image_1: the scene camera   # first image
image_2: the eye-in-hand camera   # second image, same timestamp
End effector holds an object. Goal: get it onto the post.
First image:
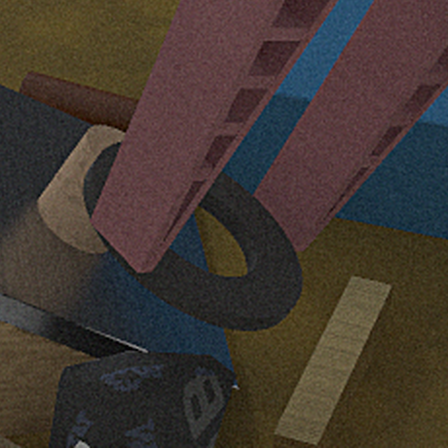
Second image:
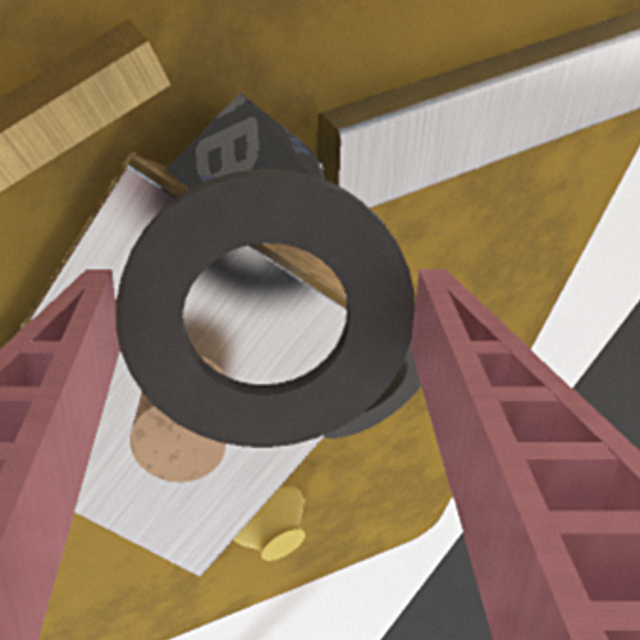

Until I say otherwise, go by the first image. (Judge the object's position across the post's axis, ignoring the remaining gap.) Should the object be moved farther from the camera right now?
Yes
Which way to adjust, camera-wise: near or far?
Far.
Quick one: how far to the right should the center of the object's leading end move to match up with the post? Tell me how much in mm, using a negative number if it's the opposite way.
-25
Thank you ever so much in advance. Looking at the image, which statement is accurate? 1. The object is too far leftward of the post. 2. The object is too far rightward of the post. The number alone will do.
2
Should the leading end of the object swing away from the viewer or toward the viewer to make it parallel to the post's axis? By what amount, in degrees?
toward, 3 deg
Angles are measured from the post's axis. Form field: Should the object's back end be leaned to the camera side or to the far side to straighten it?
The back end should be leaned 3° to the far side.
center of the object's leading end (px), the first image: [188, 239]
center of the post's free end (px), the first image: [123, 155]
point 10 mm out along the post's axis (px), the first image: [144, 126]
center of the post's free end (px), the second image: [177, 443]
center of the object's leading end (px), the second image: [265, 313]
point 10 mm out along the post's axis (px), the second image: [173, 469]
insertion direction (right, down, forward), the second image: [-0.01, -0.45, 0.89]
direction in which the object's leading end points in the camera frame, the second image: [-0.06, -0.44, 0.90]
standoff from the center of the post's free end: 10 mm
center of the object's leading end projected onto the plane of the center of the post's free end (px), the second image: [265, 292]
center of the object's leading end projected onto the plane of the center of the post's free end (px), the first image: [166, 269]
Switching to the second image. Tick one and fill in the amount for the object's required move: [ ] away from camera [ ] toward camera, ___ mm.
Away from camera, 40 mm
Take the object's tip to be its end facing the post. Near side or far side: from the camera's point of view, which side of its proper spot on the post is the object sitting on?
Near side
